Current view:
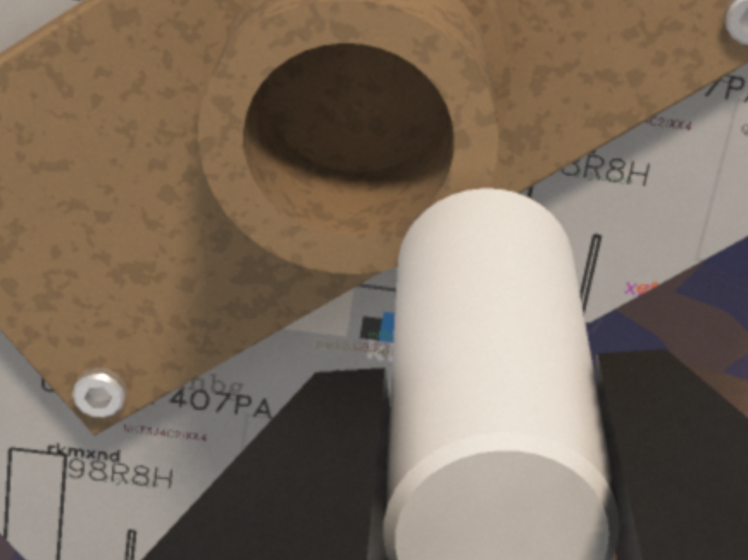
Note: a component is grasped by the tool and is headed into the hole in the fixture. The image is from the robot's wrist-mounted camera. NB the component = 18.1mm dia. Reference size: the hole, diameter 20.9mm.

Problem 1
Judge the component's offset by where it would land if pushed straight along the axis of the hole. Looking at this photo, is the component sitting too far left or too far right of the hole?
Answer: It's sitting too far right.

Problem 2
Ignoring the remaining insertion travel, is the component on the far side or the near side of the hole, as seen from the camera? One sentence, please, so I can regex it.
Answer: It is on the far side.

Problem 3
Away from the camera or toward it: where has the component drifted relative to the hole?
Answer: Away from it

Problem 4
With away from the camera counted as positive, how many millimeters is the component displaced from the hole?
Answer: 13.2 mm
